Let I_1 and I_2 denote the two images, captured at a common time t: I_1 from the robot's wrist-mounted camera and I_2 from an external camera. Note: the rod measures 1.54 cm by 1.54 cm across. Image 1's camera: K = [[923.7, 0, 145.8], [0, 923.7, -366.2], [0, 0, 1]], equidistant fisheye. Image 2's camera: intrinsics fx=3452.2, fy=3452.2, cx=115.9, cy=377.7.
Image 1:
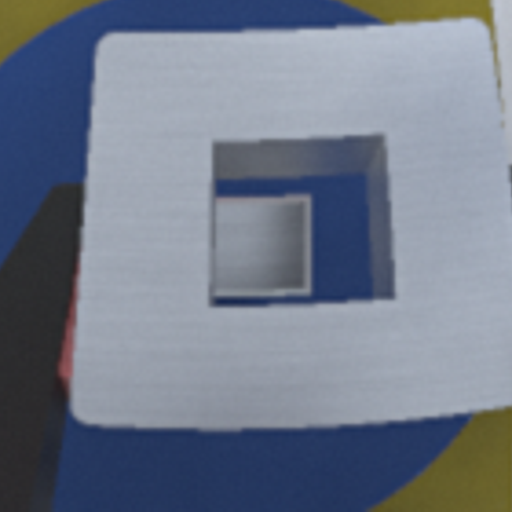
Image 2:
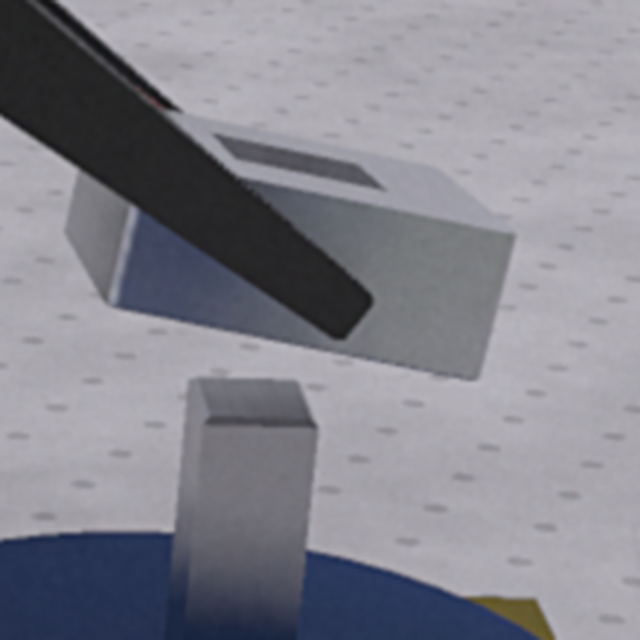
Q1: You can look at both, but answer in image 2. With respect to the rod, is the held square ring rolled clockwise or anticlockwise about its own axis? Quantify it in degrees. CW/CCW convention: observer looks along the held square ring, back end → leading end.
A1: 0.4° clockwise

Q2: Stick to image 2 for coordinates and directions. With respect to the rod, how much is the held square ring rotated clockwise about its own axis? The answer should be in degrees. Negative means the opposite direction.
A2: +0.4

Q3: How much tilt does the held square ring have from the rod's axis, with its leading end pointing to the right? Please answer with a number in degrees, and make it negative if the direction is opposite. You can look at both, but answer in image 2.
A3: -8.0

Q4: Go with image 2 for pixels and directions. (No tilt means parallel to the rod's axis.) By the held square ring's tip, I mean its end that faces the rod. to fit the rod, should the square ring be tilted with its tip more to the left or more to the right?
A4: right

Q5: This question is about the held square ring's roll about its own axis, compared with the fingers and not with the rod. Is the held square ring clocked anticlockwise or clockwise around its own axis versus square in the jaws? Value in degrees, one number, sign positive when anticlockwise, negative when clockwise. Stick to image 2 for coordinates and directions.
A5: 0.0

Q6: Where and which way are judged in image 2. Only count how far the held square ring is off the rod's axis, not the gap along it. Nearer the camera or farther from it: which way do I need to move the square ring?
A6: Farther from it.

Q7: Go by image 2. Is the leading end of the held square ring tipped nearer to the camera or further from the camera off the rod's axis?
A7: nearer

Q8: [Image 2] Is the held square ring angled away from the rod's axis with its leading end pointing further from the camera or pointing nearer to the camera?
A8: nearer
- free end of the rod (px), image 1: x=260, y=246
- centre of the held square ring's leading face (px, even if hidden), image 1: x=293, y=247
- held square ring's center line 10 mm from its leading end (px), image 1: x=297, y=234
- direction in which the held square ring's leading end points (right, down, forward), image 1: [0.09, 0.74, 0.67]
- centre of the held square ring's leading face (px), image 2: x=263, y=304
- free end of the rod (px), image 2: x=253, y=397
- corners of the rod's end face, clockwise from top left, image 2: x=196, y=376, x=295, y=379, x=311, y=418, x=209, y=415
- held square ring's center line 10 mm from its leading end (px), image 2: x=281, y=230
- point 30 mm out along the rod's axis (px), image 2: x=274, y=182
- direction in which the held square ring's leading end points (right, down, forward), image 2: [-0.23, 0.95, 0.20]
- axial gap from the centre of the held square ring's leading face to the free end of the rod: 14 mm
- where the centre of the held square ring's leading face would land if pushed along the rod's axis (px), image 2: x=253, y=402
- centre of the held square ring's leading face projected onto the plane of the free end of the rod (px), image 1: x=273, y=247

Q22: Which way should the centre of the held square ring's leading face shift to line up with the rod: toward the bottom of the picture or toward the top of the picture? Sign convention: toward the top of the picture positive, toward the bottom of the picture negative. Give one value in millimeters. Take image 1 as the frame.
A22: 0
